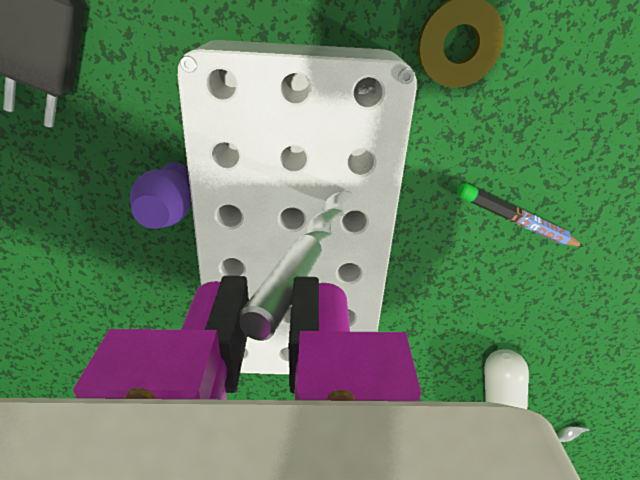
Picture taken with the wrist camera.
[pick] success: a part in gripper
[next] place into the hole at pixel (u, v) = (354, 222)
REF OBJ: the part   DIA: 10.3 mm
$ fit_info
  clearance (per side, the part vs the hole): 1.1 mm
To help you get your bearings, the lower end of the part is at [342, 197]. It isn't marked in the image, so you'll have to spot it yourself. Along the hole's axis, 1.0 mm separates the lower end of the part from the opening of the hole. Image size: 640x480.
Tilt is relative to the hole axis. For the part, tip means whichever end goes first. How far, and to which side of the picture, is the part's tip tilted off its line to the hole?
13° to the right

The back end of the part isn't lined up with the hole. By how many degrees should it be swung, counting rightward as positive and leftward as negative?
+13°

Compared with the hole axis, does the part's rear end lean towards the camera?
yes

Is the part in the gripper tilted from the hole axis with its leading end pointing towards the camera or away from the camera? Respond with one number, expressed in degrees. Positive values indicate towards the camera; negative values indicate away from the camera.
-10

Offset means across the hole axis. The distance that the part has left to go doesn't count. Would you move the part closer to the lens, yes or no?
No

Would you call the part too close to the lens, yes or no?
Yes

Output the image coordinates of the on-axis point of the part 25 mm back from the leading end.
[330, 214]

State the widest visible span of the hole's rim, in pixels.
25

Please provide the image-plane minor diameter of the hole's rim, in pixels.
22

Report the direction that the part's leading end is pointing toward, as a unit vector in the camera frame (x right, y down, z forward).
[0.24, -0.38, 0.89]

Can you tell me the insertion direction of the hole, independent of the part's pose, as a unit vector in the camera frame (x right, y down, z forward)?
[0.00, -0.52, 0.86]

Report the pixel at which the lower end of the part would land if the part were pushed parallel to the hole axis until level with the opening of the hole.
[342, 196]

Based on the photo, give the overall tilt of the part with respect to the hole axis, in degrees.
16
